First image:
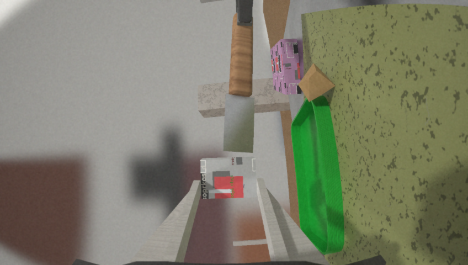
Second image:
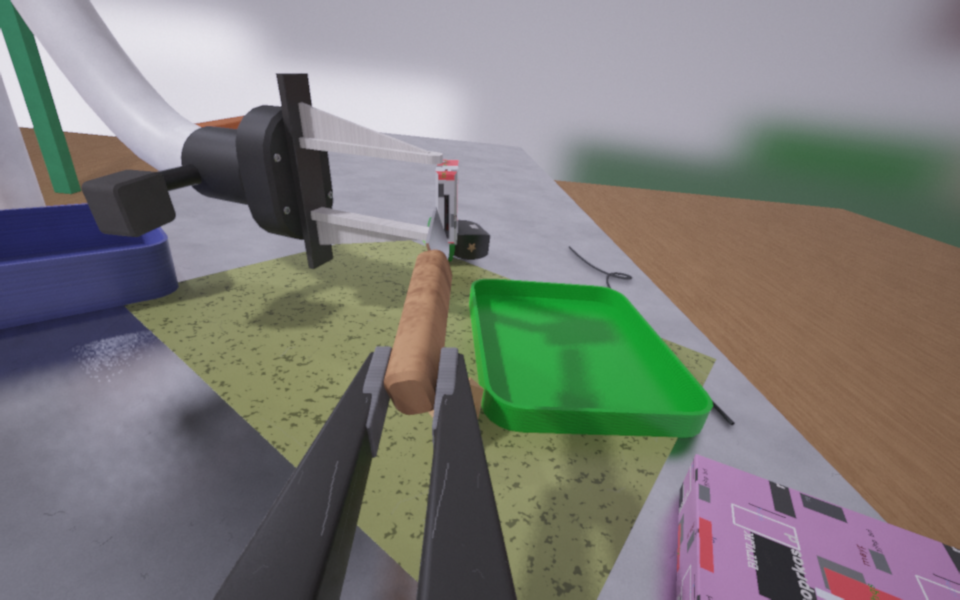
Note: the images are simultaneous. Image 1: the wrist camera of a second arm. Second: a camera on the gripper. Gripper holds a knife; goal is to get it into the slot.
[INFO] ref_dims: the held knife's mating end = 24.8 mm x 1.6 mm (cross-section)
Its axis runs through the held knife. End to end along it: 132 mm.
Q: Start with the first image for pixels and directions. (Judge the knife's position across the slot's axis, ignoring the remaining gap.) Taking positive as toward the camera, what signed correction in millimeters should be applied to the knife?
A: -2.4 mm
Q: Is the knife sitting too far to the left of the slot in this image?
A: No
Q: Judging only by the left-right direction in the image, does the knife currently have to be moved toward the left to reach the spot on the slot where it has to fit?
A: Yes
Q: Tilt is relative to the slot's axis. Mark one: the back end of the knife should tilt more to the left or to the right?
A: left
